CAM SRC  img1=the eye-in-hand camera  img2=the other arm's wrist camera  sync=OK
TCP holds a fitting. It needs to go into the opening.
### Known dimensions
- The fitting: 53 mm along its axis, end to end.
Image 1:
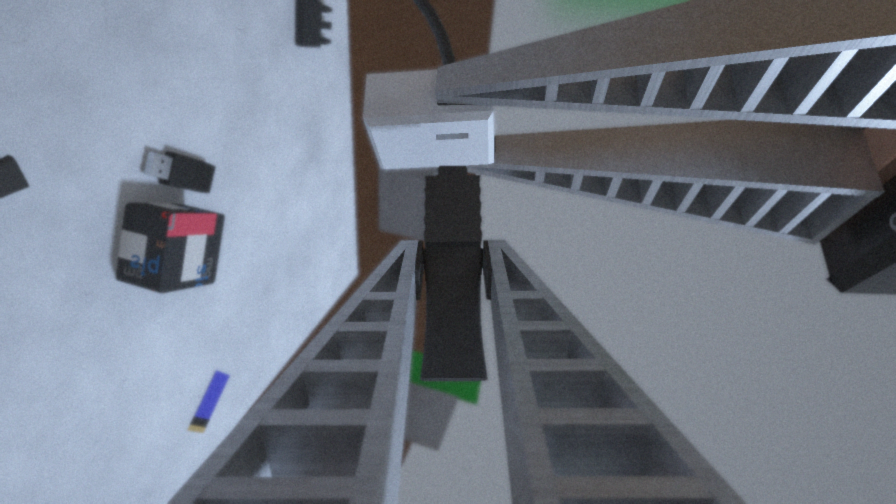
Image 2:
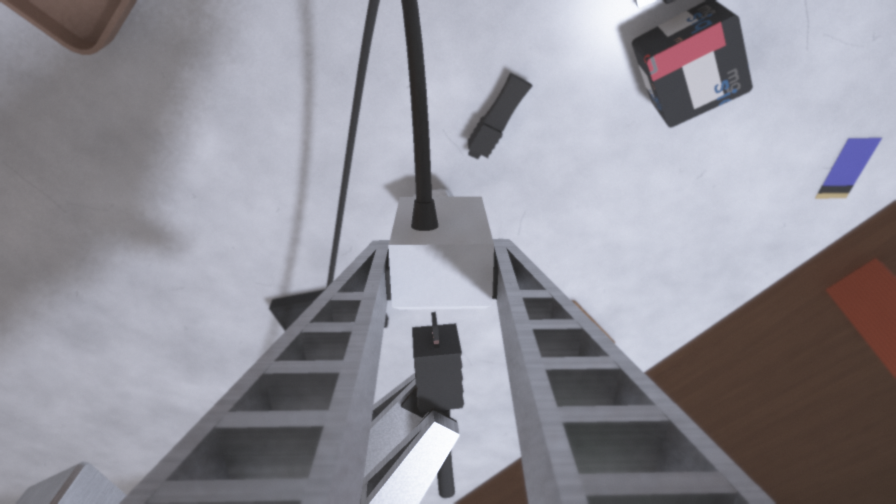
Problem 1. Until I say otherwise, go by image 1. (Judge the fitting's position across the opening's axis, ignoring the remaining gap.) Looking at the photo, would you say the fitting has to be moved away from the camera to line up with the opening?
No
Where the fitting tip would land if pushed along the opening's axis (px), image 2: (433,289)
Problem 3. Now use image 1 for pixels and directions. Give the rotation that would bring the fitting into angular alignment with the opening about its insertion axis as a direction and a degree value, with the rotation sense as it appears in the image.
anticlockwise 4 deg
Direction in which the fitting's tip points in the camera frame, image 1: [0.00, -0.92, 0.39]
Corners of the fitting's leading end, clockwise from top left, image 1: (439,165), (465,165), (465,167), (439,168)
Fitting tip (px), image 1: (452,166)
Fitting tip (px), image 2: (434,318)
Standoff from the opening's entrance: 8.1 mm
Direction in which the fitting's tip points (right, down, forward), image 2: [-0.05, -0.91, -0.41]
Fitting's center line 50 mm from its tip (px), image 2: (444,470)
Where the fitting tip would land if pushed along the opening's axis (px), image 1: (452,140)
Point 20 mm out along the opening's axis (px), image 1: (452,204)
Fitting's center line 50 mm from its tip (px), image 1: (453,367)
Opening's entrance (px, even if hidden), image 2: (426,289)
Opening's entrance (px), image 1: (452,136)
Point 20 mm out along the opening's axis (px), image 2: (428,359)
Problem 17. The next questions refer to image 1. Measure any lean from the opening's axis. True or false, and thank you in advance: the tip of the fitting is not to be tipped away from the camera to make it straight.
False
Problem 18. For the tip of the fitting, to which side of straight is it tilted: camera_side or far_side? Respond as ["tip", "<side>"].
["tip", "camera_side"]
